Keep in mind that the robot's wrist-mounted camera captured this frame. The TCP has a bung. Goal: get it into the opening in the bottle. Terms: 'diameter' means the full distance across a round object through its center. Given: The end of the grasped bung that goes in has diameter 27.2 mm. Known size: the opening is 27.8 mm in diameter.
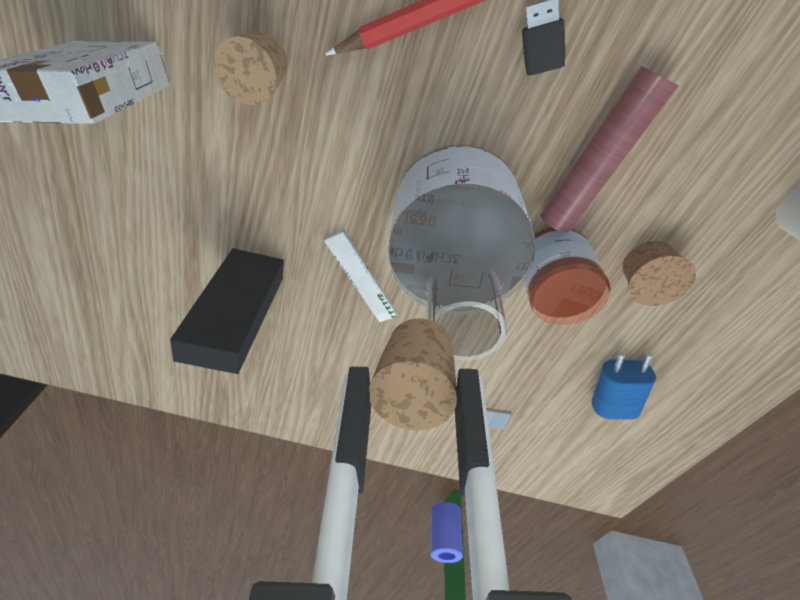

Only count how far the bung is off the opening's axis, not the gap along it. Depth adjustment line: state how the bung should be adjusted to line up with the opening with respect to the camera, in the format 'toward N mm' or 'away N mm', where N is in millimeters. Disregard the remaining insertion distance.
away 5.4 mm

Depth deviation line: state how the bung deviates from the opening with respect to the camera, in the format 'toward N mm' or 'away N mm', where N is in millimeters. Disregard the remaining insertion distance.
toward 5.4 mm

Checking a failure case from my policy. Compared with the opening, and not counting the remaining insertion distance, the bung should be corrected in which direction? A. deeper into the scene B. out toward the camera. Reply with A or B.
A

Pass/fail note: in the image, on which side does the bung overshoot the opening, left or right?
Left

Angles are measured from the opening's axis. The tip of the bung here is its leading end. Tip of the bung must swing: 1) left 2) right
1

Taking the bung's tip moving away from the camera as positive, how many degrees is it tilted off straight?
10°

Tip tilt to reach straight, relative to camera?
10° toward the camera.

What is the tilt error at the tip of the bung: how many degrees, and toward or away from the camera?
10° away from the camera
